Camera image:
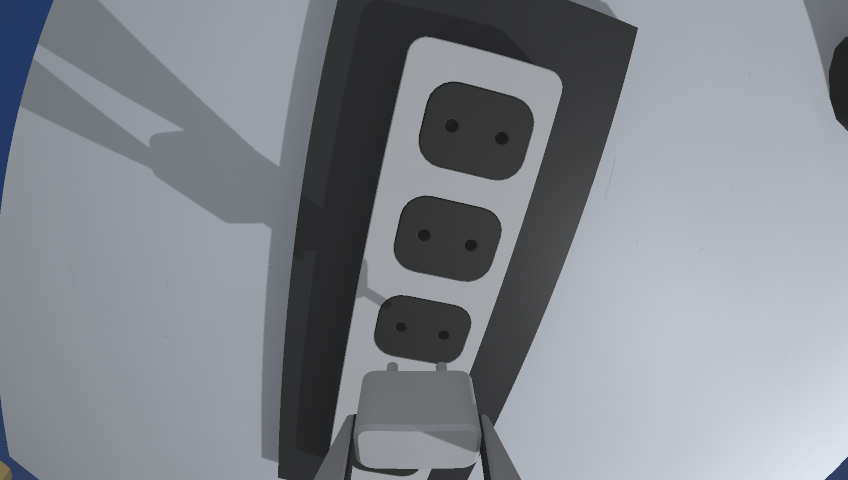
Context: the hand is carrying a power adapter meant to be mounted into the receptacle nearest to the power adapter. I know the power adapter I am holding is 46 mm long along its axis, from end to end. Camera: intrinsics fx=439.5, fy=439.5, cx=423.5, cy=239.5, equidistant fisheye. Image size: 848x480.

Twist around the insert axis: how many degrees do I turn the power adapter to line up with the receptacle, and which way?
13°, clockwise

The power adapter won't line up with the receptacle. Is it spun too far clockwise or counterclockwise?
It's spun 13° too far counterclockwise.

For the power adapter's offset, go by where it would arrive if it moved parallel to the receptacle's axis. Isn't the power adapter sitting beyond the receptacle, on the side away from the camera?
Yes

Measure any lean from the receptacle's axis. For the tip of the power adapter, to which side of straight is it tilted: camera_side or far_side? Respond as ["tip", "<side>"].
["tip", "far_side"]

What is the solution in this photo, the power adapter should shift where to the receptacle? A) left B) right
B

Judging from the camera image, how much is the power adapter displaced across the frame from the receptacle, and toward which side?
2.2 mm toward the left

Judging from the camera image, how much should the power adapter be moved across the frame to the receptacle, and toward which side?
2.2 mm toward the right
